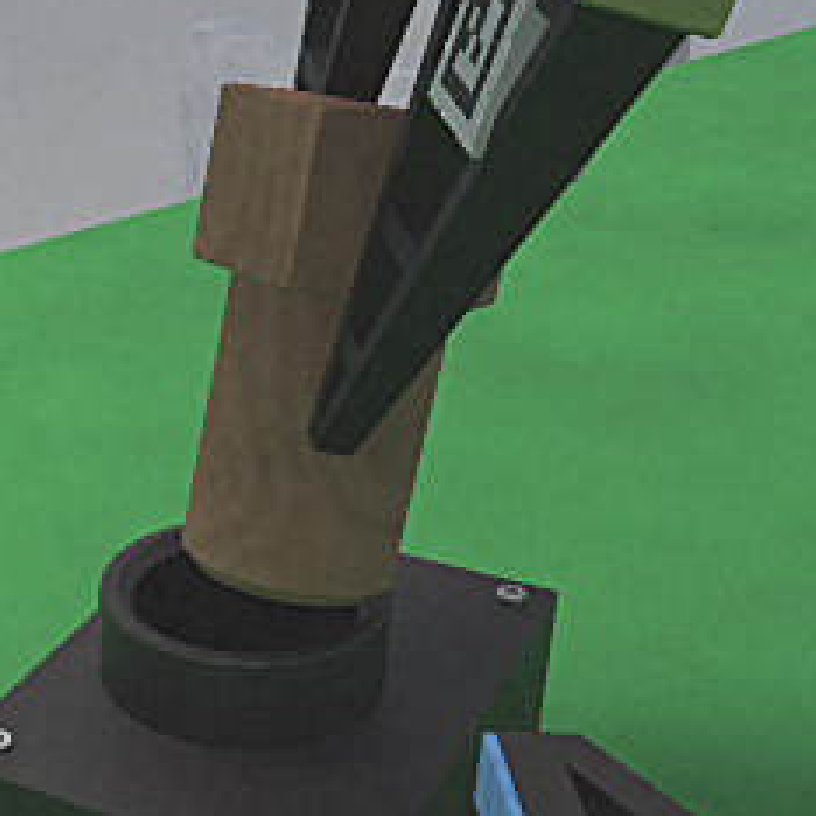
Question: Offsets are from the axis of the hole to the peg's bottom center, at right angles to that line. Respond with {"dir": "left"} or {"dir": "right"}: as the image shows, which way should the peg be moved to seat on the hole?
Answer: {"dir": "left"}

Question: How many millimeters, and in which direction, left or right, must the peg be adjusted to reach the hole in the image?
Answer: 5.0 mm, left

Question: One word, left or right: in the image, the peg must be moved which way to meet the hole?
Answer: left

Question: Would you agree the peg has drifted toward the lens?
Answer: Yes

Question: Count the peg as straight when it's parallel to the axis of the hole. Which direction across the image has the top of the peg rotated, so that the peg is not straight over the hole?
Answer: Right

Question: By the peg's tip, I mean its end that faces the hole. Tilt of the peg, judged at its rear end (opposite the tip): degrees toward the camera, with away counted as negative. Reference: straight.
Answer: -11°
